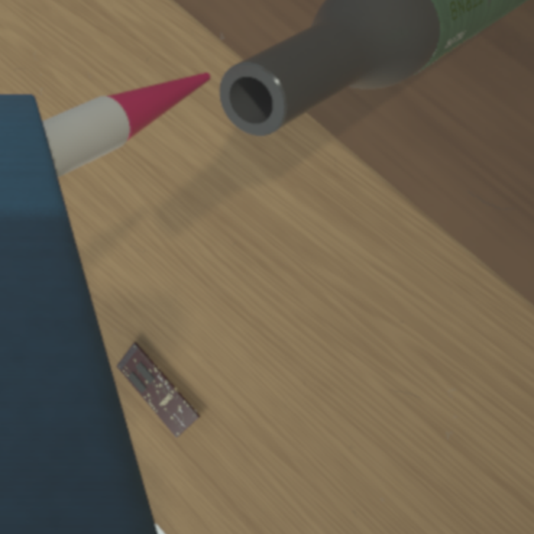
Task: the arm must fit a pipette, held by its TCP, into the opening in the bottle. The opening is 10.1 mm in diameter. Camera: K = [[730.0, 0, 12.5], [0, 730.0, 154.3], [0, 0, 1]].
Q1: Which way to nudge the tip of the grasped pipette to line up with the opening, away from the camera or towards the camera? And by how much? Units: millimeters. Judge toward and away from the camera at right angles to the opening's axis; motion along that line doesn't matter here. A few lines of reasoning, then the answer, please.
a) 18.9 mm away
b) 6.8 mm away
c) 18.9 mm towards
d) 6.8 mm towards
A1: Tip at (207, 76), opening at (250, 100)
Gap along the axis ≈ 0.2 mm
Pushed straight in, it lands at (207, 76)
Its miss has a component of 26.2 px away from the camera
Scale that way ≈ 3.85 px/mm
Offset = 26.2 / 3.85 = 6.8 mm
Answer: d
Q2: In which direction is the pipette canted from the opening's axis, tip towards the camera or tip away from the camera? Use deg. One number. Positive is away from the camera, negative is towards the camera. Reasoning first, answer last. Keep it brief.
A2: Tip at (207, 76)
30 mm back along its center line: (108, 122)
If it were straight, that would be at (107, 126)
The difference has a component of 2.5 px towards the camera
At about 3.46 px/mm, that's 2.5 / 3.46 = 0.7 mm
Its tail end leans asin(0.7 / 30) = 1° that way, so its tip points away from the camera
Answer: 1
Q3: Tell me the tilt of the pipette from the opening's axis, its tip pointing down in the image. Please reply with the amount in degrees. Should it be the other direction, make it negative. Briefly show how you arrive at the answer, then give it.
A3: Tip at (207, 76)
30 mm back along its center line: (108, 122)
If it were straight, that would be at (107, 126)
The difference has a component of 3.1 px up in the image
At about 5.35 px/mm, that's 3.1 / 5.35 = 0.6 mm
Its tail end leans asin(0.6 / 30) = 1° that way, so its tip points down in the image
Answer: 1
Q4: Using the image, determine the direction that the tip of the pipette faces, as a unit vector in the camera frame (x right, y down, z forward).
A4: [0.76, -0.34, 0.55]
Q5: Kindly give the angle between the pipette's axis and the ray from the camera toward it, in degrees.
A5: 41
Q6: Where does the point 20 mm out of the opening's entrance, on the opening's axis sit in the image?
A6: (187, 135)
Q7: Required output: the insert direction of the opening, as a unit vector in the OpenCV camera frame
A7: [0.76, -0.37, 0.53]
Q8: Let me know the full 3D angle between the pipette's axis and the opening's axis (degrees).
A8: 2
